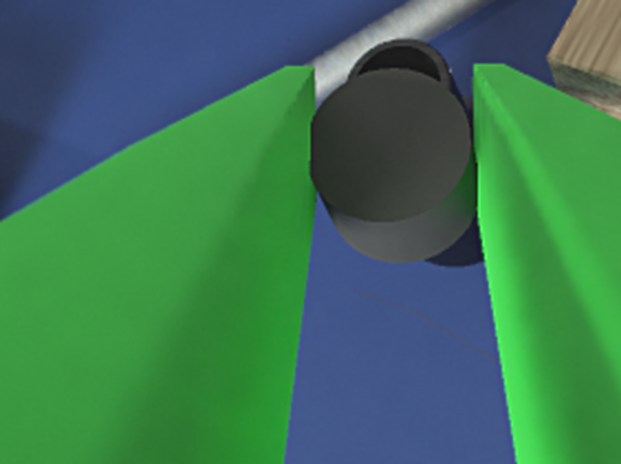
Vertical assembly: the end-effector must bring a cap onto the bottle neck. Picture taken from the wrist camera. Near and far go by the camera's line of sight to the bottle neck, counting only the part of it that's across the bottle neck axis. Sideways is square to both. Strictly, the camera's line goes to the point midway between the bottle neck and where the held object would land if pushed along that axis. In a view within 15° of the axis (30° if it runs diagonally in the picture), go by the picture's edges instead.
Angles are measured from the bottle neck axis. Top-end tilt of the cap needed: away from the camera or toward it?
The top end needs tilting 3° away from the camera.
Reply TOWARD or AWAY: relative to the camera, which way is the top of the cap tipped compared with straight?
TOWARD
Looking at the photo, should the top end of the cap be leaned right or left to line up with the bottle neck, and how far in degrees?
Left, 5°
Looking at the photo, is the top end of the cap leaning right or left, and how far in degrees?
Right, 5°
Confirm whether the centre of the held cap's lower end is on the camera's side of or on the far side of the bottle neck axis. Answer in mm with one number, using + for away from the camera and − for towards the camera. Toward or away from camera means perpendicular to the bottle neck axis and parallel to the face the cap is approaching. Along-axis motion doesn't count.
-20
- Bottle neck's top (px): (396, 85)
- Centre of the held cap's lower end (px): (403, 188)
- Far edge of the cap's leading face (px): (369, 127)
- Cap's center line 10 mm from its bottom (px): (392, 158)
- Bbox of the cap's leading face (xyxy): [327, 118, 481, 263]
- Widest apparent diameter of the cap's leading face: 155 px
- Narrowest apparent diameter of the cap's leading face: 143 px
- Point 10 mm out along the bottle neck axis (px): (379, 53)
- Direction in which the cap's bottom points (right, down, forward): [0.17, 0.55, 0.82]
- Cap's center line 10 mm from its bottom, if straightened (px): (384, 158)
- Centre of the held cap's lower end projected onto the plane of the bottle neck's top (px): (418, 212)
